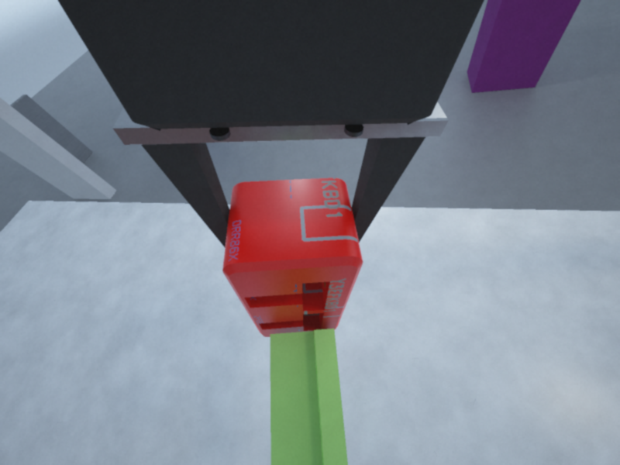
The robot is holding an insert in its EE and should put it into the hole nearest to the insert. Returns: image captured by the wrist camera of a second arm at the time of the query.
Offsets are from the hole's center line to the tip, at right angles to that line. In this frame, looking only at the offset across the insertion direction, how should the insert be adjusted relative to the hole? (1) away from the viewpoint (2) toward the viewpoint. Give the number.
2
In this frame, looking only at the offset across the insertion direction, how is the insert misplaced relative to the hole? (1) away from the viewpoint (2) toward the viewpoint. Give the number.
1
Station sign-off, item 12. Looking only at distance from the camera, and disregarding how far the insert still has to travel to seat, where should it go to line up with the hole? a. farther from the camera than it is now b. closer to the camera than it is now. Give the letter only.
b
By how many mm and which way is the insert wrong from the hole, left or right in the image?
5.6 mm right
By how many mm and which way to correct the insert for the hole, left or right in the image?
5.6 mm left
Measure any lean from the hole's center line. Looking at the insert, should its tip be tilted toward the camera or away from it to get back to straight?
away
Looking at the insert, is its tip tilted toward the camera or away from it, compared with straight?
toward
